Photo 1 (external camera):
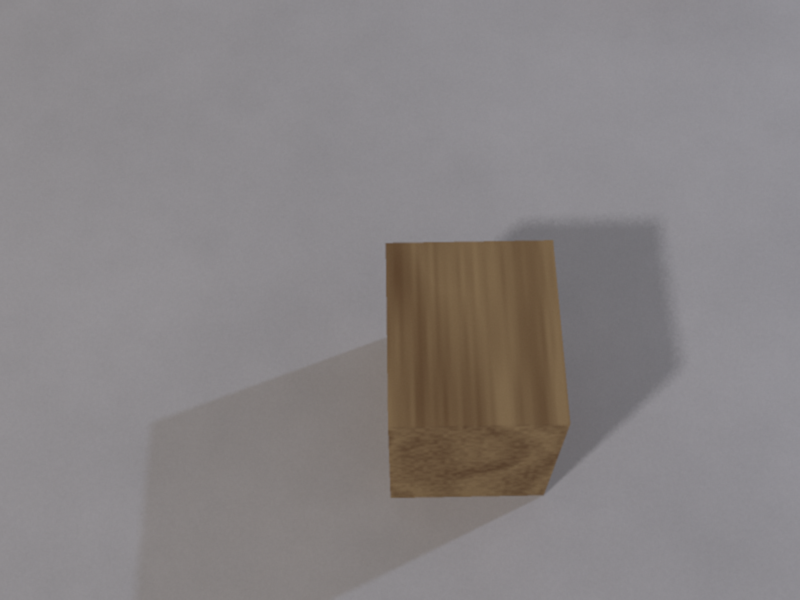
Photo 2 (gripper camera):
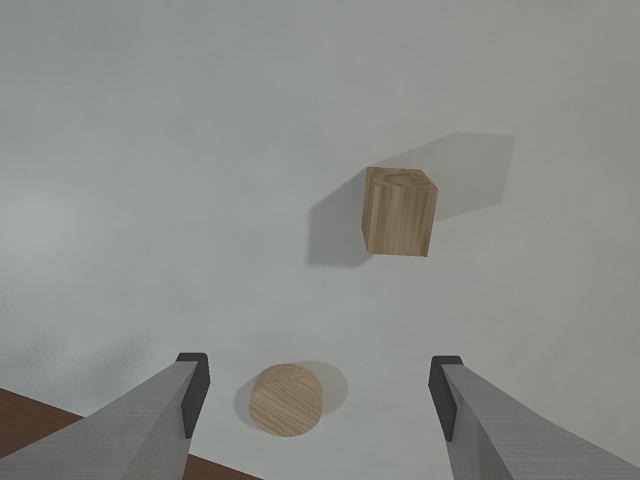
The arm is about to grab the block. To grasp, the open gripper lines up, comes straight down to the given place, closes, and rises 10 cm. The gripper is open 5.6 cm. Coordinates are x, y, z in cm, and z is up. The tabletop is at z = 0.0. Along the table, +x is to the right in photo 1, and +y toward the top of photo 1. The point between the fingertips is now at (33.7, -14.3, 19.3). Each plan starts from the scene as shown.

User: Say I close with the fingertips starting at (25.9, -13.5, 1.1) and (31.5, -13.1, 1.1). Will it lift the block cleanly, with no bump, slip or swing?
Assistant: Yes

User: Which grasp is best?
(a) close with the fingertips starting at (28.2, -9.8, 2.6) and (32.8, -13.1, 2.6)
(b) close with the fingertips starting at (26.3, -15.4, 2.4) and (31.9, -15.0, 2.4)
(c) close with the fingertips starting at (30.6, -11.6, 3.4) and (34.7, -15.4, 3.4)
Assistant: (b)

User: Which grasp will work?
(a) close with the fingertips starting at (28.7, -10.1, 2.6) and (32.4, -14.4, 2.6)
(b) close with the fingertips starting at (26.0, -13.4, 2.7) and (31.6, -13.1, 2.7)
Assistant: (b)

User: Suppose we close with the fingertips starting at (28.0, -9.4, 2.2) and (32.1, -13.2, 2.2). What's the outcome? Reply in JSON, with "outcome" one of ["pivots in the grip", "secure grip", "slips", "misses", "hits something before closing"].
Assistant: {"outcome": "slips"}

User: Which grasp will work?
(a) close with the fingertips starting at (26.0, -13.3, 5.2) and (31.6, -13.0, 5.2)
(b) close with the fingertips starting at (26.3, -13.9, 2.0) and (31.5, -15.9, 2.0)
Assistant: (b)
